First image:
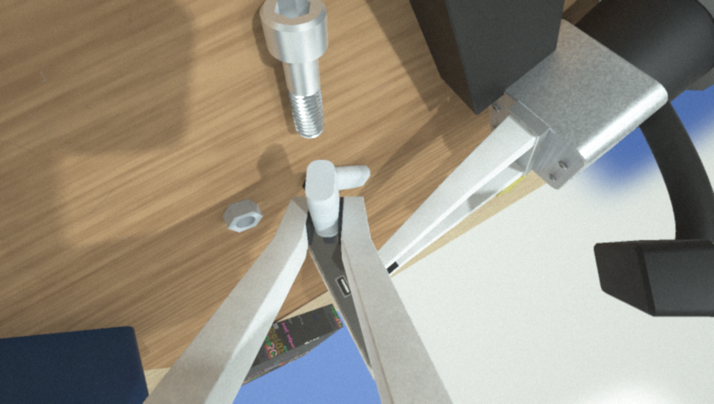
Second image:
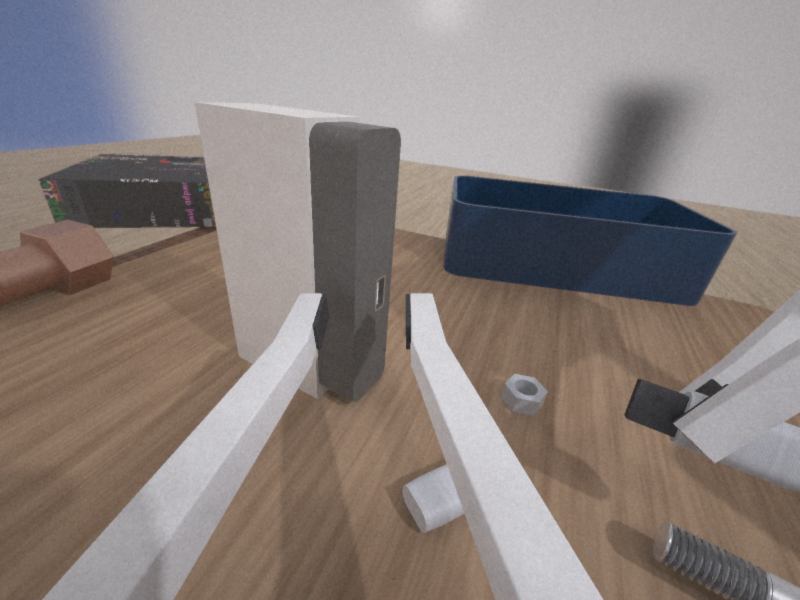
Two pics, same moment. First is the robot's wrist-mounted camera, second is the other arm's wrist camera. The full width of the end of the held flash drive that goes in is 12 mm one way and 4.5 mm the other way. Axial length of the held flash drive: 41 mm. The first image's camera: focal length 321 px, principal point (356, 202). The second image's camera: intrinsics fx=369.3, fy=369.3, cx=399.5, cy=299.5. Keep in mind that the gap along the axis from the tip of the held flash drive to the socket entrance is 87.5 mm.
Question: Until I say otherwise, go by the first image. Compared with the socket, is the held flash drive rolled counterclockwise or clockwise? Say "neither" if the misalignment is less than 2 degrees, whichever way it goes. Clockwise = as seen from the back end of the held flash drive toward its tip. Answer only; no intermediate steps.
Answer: clockwise

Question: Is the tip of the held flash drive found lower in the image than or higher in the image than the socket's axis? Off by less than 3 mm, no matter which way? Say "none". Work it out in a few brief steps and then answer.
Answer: Tip at (330, 230), socket at (343, 286)
Gap along the axis ≈ 87.5 mm
Pushed straight in, it lands at (340, 279)
Its miss has a component of 6.2 px up in the image
Scale that way ≈ 1.53 px/mm
Offset = 6.2 / 1.53 = 4.1 mm
So: higher
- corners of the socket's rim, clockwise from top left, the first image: (336, 279), (342, 276), (351, 292), (345, 296)
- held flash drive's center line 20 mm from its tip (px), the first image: (326, 209)
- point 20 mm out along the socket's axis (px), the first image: (342, 278)
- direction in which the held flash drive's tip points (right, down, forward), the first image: [0.00, 0.45, 0.89]
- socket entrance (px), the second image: (380, 293)
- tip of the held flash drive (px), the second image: (632, 398)
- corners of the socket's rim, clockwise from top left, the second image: (377, 281), (384, 276), (382, 304), (376, 309)
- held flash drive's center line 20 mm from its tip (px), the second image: (714, 428)
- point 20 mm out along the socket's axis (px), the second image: (426, 310)
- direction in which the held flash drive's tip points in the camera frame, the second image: [-0.86, -0.31, 0.41]
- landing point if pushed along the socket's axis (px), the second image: (379, 303)

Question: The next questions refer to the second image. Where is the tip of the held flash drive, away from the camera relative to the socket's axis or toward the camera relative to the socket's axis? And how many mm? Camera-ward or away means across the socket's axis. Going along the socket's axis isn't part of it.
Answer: 2.9 mm away
